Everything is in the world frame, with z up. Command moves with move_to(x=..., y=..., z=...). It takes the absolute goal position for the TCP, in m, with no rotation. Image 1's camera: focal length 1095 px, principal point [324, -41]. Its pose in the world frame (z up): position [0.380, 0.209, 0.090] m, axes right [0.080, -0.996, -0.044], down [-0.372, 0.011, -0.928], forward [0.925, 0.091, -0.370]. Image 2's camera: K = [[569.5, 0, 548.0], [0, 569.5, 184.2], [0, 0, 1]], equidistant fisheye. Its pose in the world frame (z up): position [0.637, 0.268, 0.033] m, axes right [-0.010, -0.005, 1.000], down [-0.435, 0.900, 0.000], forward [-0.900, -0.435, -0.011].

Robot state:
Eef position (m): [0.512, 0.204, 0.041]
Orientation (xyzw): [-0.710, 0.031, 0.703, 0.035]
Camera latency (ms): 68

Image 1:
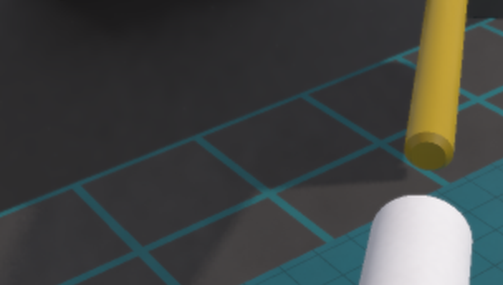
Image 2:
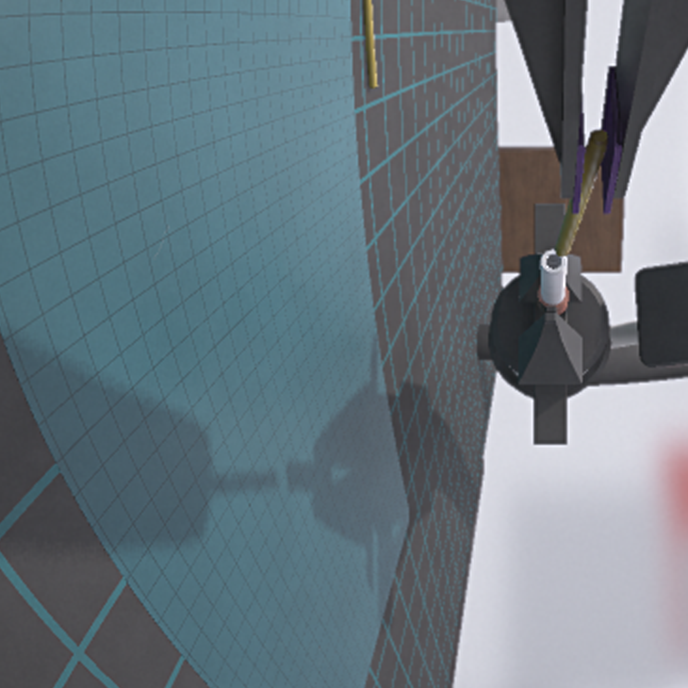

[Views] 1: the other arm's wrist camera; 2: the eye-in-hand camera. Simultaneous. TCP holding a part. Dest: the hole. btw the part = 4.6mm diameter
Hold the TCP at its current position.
move_to(x=0.512, y=0.204, z=0.041)
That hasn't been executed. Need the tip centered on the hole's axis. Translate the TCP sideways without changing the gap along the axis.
move_to(x=0.512, y=0.204, z=0.039)
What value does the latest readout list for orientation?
[-0.710, 0.031, 0.703, 0.035]
